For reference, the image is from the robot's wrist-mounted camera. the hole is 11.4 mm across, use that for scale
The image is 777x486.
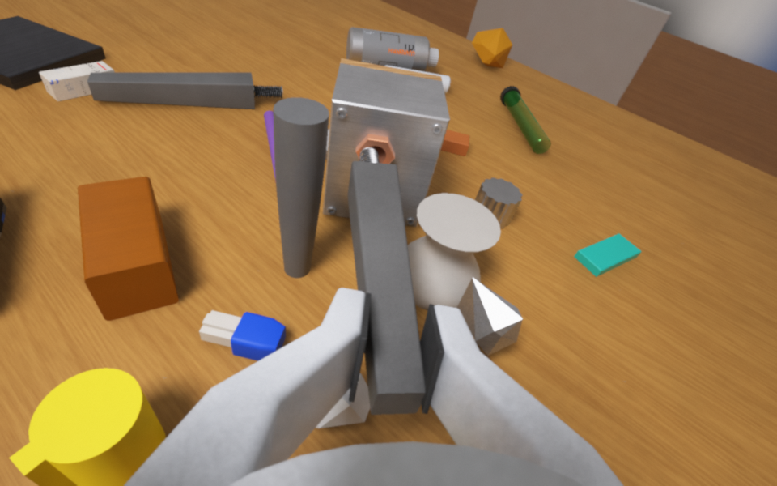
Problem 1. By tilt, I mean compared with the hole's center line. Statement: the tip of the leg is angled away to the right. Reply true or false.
false

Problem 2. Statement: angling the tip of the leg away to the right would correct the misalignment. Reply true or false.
true

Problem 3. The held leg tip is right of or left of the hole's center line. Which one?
left

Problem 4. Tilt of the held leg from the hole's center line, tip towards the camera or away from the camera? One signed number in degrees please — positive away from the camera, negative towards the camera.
0
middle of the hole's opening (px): (375, 155)
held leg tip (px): (368, 154)
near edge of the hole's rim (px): (375, 146)
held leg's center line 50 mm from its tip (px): (376, 218)
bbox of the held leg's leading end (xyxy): [359, 147, 377, 162]
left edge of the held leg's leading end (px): (359, 154)
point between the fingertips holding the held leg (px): (394, 325)
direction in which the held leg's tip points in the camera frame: [-0.10, -0.71, 0.70]

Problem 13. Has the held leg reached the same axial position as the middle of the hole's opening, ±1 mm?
yes
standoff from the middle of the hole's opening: 0.6 mm
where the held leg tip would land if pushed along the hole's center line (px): (368, 154)
